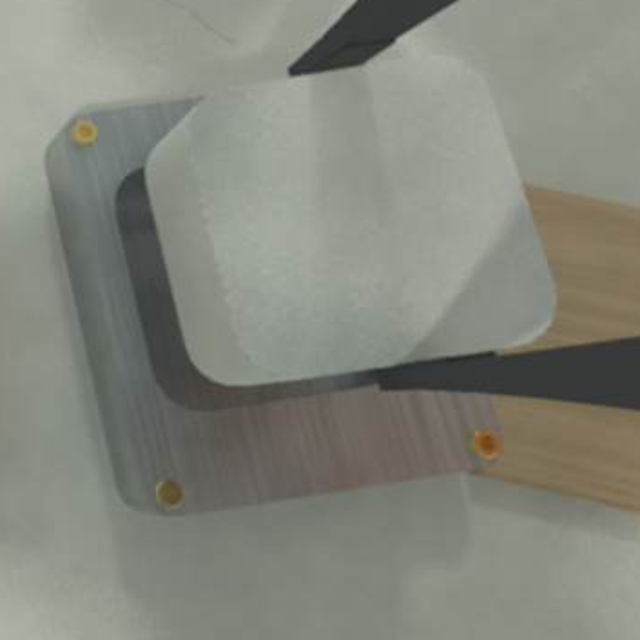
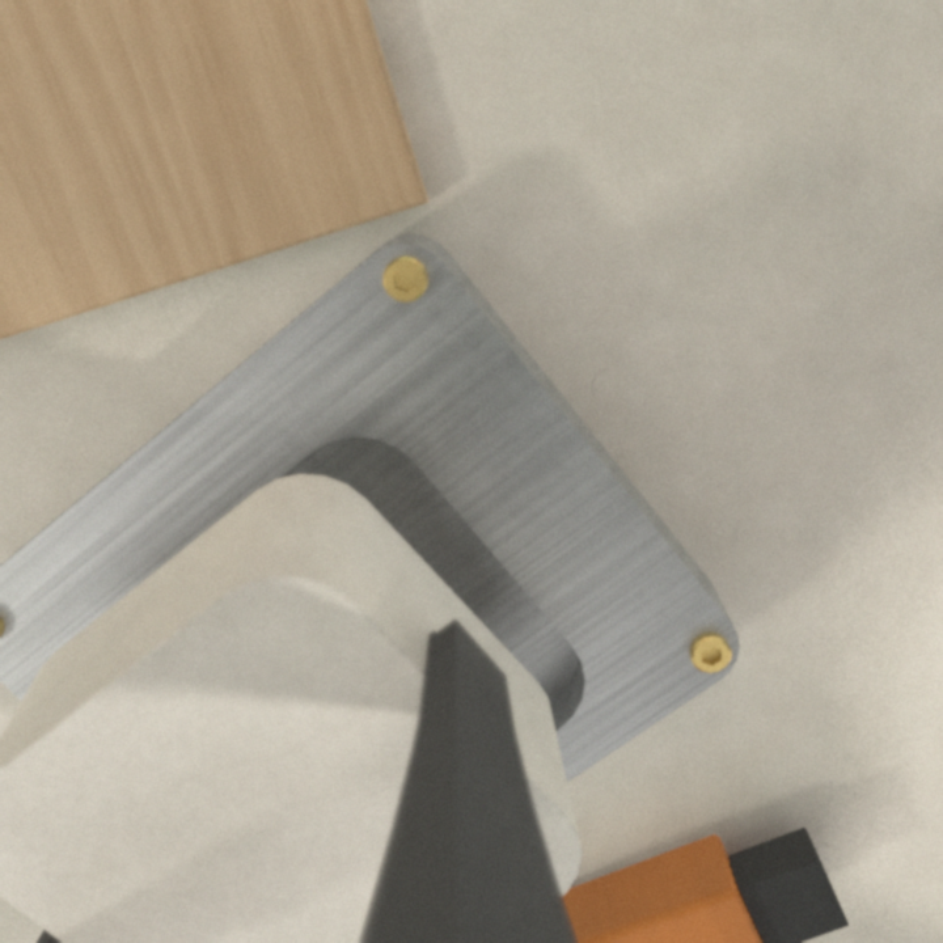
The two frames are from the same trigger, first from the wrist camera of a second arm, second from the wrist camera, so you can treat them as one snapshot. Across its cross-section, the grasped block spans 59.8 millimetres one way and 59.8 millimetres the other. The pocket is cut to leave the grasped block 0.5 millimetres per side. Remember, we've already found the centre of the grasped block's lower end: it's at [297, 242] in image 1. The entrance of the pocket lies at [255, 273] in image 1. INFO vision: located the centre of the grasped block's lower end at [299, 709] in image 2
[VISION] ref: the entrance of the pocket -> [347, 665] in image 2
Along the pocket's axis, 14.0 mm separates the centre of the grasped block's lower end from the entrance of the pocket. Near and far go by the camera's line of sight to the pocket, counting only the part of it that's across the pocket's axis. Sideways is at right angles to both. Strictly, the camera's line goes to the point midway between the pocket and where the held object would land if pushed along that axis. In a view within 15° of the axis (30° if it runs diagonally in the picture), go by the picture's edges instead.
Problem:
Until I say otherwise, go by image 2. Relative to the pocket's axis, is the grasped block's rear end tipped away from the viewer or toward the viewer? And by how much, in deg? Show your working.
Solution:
If it were straight, the grasped block would be seen about 32° from end-on
It's seen about 35° from end-on
Its rear end leans 35 - 32 = 3° away from the viewer, so its leading end points toward the viewer
Final answer: 3° away
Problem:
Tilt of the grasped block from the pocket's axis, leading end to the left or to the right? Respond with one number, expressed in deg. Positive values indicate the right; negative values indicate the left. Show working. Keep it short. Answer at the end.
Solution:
Leading end at [299, 709]
20 mm back along its center line: [284, 799]
If it were straight, that would be at [272, 789]
The difference has a component of 14.8 px to the right
At about 7.71 px/mm, that's 14.8 / 7.71 = 1.9 mm
Its rear end leans asin(1.9 / 20) = 5° that way, so its leading end points to the left
Final answer: -5
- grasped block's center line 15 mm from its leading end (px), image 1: [329, 227]
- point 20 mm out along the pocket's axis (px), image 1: [302, 255]
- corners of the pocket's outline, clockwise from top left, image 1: [105, 172], [341, 137], [414, 379], [163, 418]
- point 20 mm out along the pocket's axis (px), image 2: [329, 733]
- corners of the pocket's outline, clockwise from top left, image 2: [80, 637], [367, 407], [612, 693], [329, 885]
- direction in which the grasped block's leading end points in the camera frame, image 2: [-0.06, -0.38, 0.92]
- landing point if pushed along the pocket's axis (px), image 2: [314, 663]
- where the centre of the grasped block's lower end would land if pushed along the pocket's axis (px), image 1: [265, 255]
